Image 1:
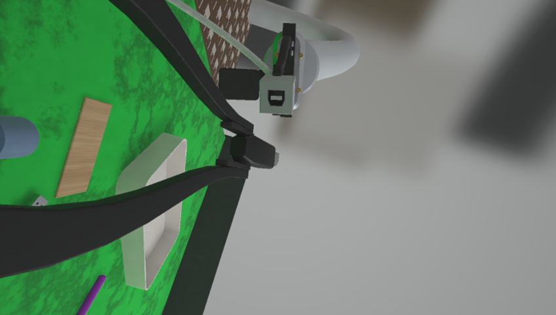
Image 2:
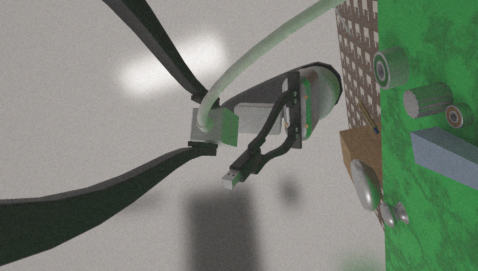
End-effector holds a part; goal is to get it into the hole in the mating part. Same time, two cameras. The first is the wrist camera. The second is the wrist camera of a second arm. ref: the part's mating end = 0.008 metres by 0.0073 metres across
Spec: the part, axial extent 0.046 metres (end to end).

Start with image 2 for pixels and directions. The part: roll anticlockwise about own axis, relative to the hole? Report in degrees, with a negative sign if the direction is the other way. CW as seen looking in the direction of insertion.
3

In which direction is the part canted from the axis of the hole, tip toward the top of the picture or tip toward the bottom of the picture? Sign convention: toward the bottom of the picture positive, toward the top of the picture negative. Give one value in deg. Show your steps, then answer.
Tip at (227, 184)
30 mm back along its center line: (248, 161)
If it were straight, that would be at (240, 181)
The difference has a component of 21.2 px toward the top of the picture
At about 1.34 px/mm, that's 21.2 / 1.34 = 15.8 mm
Its back end leans asin(15.8 / 30) = 32° that way, so its tip points toward the bottom of the picture
Final answer: 32

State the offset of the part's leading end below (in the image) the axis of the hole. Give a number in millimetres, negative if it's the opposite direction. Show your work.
Tip at (227, 184), hole at (223, 131)
Gap along the axis ≈ 12.1 mm
Pushed straight in, it lands at (220, 185)
Its miss has a component of 54.4 px toward the bottom of the picture
Scale that way ≈ 1.67 px/mm
Offset = 54.4 / 1.67 = 32.6 mm
Final answer: 32.6
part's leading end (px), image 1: (272, 159)
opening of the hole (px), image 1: (276, 98)
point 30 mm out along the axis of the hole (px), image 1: (269, 113)
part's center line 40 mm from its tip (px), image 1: (243, 148)
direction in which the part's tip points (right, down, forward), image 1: [0.27, 0.14, 0.95]
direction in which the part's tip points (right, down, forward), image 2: [-0.47, 0.39, -0.79]
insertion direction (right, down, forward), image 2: [-0.28, -0.14, -0.95]
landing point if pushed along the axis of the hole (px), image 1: (274, 150)
